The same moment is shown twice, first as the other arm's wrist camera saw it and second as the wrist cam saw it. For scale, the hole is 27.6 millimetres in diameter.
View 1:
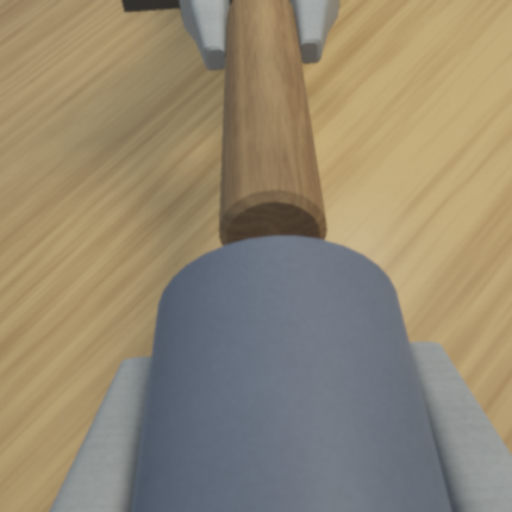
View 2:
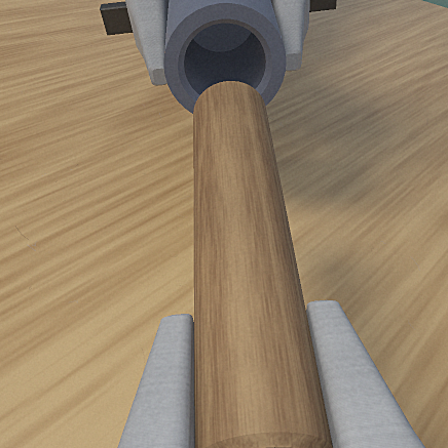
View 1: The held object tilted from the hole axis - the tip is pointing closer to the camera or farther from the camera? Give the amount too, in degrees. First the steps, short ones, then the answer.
Tip at (273, 238)
50 mm back along its center line: (265, 106)
If it were straight, that would be at (265, 106)
The difference has a component of 0.0 px closer to the camera
At about 3.51 px/mm, that's 0.0 / 3.51 = 0.0 mm
Its back end leans asin(0.0 / 50) = 0° that way
So: 0°
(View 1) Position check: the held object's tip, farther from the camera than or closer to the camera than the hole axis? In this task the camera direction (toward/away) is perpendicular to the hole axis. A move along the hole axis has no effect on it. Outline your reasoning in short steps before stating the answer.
View 1: tip at (273, 238), hole at (277, 323)
View 2: tip at (229, 112), hole at (225, 68)
Let g be the gap along the axis, d the offset away from view 1's camera, and s the offset to the right in view 1
s ≈ 0.0 mm
In view 1 it looks 17.1 mm out along the axis: 0.79 g - 0.61 d = 17.1
In view 2 it looks 12.5 mm out along the axis: 0.45 g + 0.89 d = 12.5
Solving: g = 23.4 mm, d = 2.2 mm
So: Farther
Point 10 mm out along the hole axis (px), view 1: (275, 279)
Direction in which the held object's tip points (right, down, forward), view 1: [0.02, 0.77, -0.64]
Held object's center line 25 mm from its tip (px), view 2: (234, 163)
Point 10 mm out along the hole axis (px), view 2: (226, 83)
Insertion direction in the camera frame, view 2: [-0.06, -0.75, 0.65]
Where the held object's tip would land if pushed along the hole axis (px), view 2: (225, 75)
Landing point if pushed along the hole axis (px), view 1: (278, 331)
